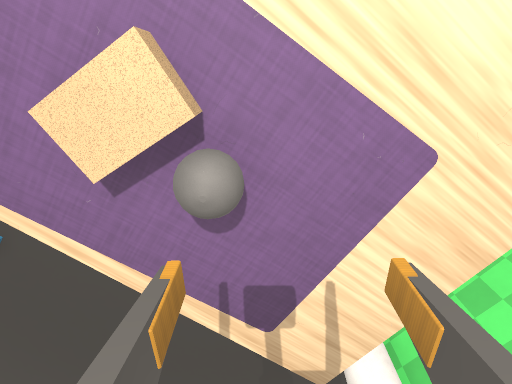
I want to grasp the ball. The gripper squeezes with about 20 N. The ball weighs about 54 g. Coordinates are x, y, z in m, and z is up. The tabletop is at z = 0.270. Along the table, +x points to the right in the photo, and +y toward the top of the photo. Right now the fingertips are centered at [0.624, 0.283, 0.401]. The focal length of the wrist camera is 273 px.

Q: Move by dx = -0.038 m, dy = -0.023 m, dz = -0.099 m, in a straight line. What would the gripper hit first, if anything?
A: Nothing

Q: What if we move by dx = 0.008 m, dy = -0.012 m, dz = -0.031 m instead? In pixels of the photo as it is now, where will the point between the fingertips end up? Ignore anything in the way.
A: [293, 255]

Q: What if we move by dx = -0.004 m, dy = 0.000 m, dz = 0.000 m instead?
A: [276, 276]

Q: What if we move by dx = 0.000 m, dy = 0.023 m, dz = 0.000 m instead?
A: [287, 231]

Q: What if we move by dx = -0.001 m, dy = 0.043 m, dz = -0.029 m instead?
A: [281, 165]
